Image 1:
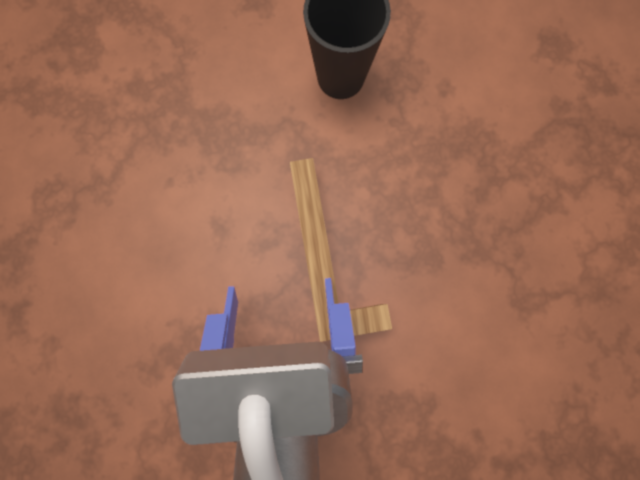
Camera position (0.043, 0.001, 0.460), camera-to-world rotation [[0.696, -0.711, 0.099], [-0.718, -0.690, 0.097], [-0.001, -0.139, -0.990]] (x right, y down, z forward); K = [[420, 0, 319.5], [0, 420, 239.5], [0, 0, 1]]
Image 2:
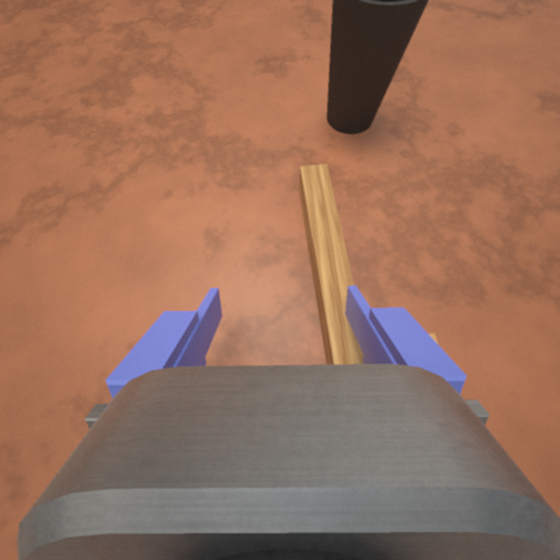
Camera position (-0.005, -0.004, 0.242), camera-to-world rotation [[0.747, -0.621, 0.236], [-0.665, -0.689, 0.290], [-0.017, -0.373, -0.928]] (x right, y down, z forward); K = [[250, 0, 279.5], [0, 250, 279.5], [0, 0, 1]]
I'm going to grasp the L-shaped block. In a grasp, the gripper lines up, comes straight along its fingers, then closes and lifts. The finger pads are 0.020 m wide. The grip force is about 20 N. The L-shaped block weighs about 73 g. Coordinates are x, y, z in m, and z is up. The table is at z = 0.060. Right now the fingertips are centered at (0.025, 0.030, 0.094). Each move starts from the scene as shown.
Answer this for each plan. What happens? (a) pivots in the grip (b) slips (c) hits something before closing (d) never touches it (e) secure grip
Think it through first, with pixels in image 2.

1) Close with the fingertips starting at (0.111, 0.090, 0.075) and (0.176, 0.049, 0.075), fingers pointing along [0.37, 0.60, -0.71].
Open fingertips: (312, 191) and (401, 178)
Their height above the table: 0.015 m
Way in: a finger hits the L-shaped block at (320, 207).
Answer: c

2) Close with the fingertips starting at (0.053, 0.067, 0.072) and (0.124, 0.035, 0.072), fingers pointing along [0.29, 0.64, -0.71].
Open fingertips: (279, 252) and (371, 226)
Their height above the table: 0.012 m
Way in: clear.
The fingers overlap it by 0.032 m from their tips.
Width at the pads: 0.029 m
Once gripped, the pads press on it head-on.
Weight: about 73 g
Center of mass: (340, 279)
The pads can hold that.
Answer: e

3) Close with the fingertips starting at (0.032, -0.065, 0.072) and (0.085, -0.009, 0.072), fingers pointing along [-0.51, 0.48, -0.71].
Open fingertips: (400, 418) and (383, 295)
Their height above the table: 0.012 m
Way in: clear.
The fingers overlap it by 0.028 m from their tips.
Width at the pads: 0.025 m
Once gripped, the pads press on it head-on.
Weight: about 73 g
Center of mass: (340, 279)
The pads can hold that.
Answer: e
